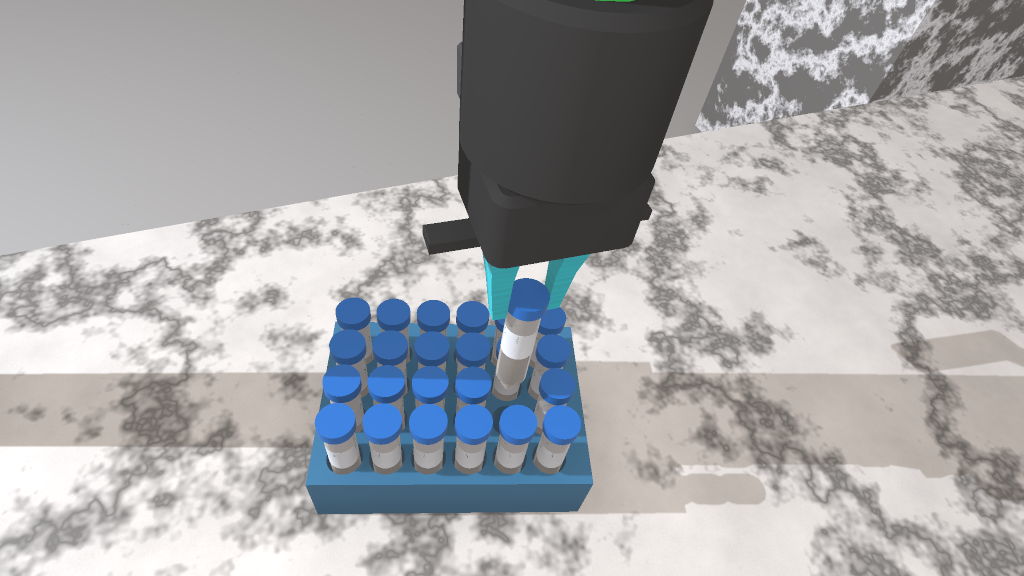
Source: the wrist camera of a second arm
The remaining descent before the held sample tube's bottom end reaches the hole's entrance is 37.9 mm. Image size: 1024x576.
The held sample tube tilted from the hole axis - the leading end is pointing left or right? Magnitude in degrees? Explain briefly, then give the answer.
Leading end at [507, 386]
50 mm back along its center line: [520, 331]
If it were straight, that would be at [519, 331]
The difference has a component of 1.1 px right
At about 2.12 px/mm, that's 1.1 / 2.12 = 0.5 mm
Its top leans asin(0.5 / 50) = 1° that way, so its leading end points left
Final answer: left, 1 degree
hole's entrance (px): [507, 420]
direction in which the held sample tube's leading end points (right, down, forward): [-0.12, 0.65, 0.76]
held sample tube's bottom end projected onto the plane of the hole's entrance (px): [501, 419]
